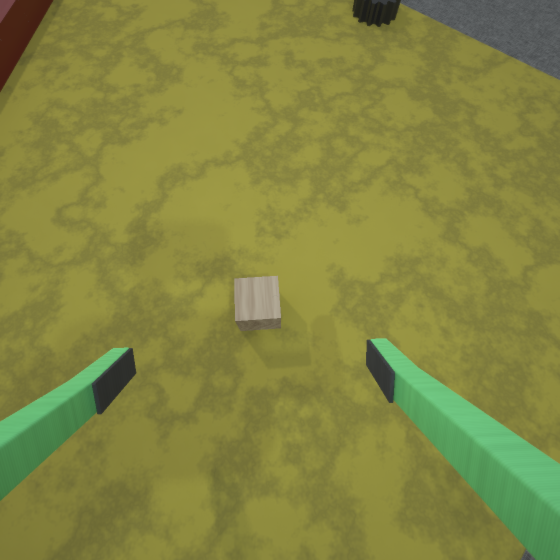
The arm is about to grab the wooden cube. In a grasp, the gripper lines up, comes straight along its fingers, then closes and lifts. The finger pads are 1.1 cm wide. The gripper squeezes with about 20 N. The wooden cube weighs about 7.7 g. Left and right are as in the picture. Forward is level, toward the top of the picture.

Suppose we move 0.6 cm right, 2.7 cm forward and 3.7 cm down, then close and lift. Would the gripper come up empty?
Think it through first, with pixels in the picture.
Open fingertips: [184, 318] and [352, 312]
Their height above the table: 1.1 cm
Way in: clear.
The fingers overlap it by 1.3 cm from their tips.
Width at the pads: 2.3 cm
Once gripped, the pads press on it head-on.
Weight: about 7.7 g
Center of mass: [258, 304]
The pads can hold that.
Answer: No

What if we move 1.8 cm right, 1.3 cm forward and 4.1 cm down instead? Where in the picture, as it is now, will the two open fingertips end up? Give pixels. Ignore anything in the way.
[206, 346] and [375, 340]

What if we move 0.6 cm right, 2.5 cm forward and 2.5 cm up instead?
[134, 279] and [394, 271]

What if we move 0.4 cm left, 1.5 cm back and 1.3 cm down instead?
[132, 401] and [352, 393]

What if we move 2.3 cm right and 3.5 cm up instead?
[158, 345] and [474, 334]

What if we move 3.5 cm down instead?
[165, 368] and [347, 362]

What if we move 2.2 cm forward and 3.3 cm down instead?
[170, 324] and [344, 318]
